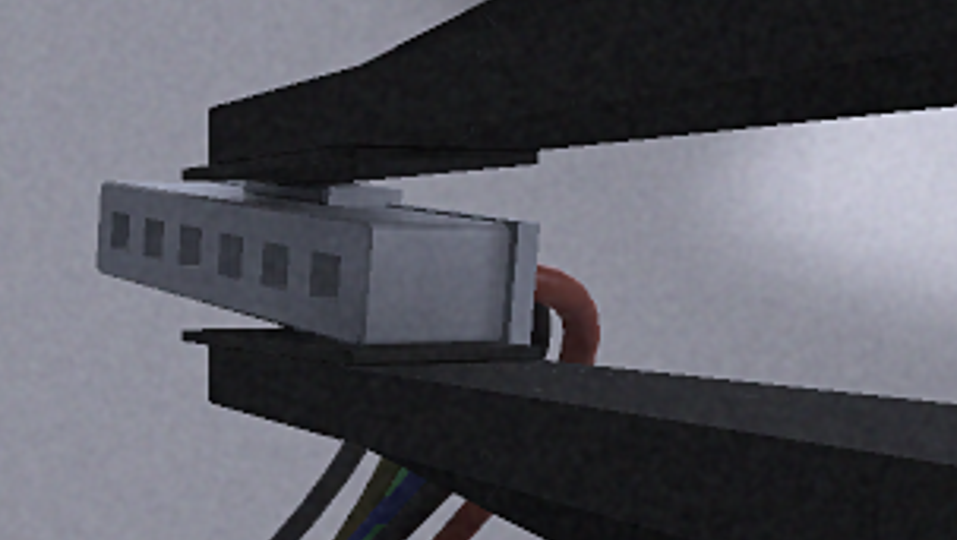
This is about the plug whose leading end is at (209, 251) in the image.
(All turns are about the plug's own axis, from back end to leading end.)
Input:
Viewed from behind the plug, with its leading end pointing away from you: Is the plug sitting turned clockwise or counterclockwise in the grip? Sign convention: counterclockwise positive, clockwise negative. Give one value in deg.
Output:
7
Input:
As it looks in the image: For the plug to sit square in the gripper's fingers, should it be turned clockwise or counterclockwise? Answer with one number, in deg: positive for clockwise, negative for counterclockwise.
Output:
-7
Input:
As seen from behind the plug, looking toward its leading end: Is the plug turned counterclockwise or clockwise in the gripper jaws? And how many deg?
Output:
Counterclockwise, 7°
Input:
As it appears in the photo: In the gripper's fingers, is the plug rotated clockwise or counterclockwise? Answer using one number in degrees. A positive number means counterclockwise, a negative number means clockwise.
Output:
-7
